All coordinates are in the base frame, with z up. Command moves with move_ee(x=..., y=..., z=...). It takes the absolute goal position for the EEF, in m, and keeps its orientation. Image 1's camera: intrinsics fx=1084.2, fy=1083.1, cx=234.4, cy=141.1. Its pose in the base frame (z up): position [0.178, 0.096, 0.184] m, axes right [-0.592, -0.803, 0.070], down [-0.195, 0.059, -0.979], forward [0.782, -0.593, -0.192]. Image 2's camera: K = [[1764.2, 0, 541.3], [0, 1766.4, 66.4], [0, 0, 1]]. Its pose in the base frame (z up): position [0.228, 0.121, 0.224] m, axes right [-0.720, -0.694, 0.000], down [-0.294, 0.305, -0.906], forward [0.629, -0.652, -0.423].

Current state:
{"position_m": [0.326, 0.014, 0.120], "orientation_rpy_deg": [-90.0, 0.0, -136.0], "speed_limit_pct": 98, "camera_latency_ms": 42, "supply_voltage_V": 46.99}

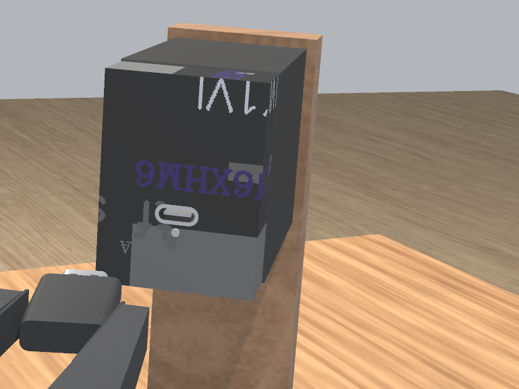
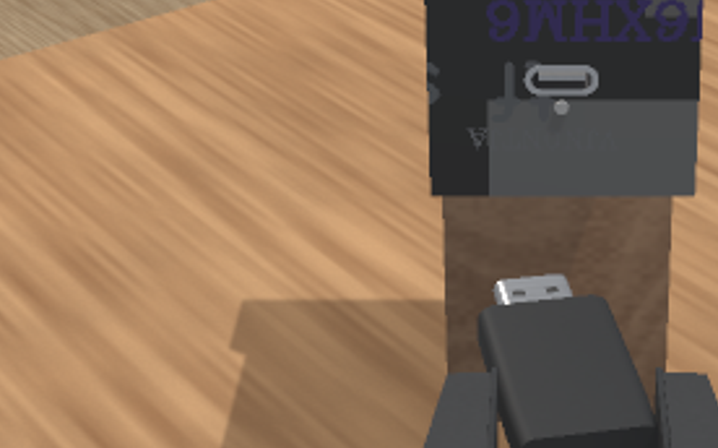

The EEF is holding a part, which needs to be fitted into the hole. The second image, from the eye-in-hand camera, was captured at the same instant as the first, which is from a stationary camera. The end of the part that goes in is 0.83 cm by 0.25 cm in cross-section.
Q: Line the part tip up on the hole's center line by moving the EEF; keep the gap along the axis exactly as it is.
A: move_ee(x=0.323, y=0.011, z=0.117)
